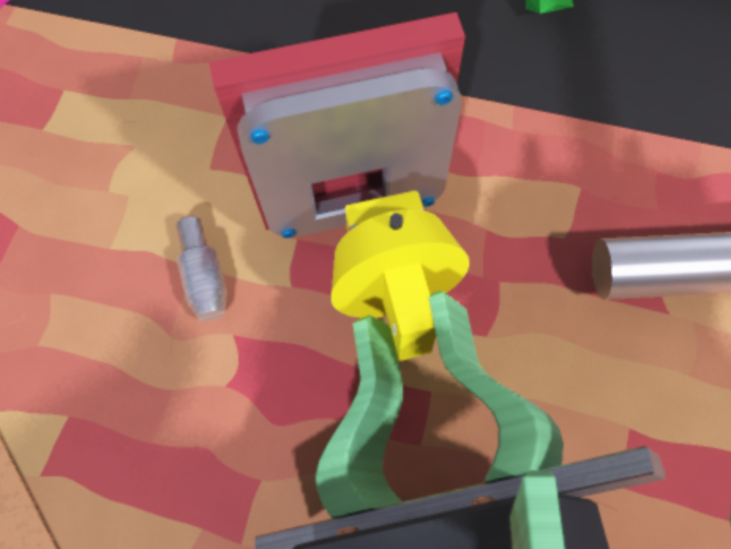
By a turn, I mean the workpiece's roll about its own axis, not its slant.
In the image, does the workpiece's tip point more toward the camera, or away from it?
away

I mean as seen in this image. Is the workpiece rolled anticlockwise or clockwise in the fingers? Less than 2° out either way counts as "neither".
clockwise

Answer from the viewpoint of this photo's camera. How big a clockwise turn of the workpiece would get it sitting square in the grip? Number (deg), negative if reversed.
-28

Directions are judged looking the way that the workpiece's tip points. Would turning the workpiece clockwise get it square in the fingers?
no
